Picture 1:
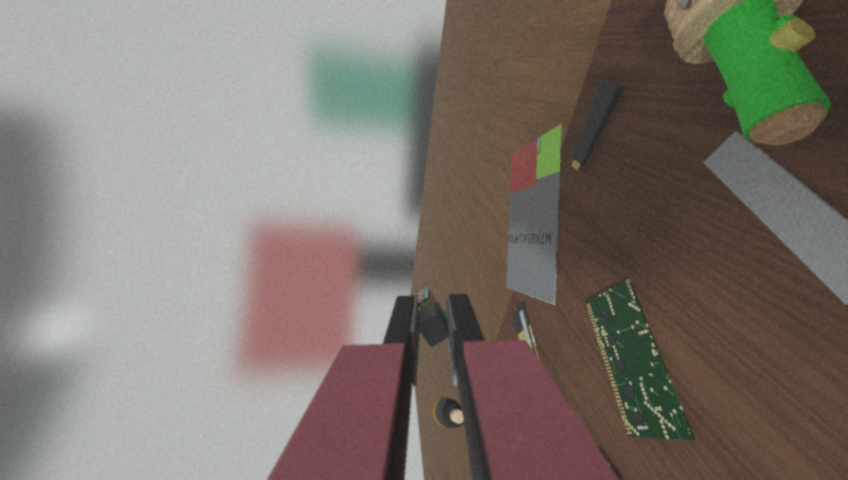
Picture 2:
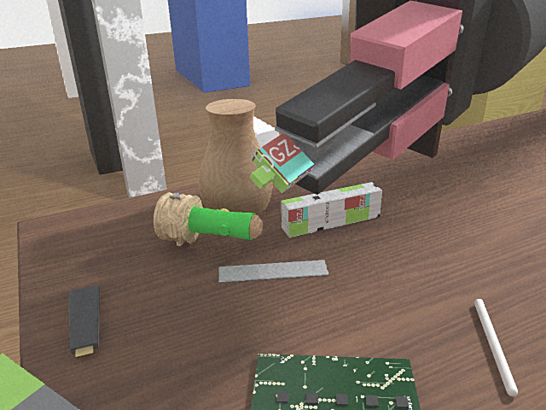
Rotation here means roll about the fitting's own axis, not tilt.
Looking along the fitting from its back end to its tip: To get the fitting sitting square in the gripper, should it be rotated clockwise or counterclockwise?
clockwise
